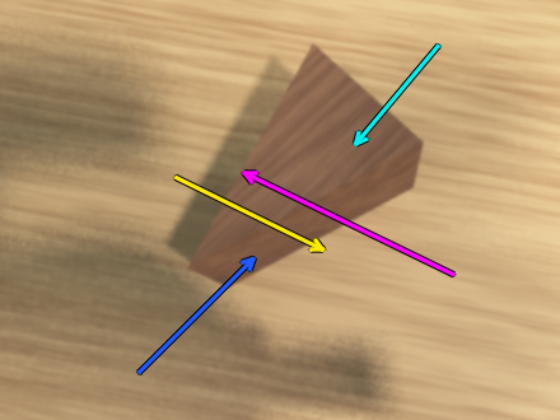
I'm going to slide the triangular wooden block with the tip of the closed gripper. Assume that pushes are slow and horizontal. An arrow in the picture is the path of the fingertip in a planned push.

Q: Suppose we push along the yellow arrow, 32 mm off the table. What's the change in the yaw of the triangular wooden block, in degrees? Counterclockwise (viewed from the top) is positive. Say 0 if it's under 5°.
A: 55
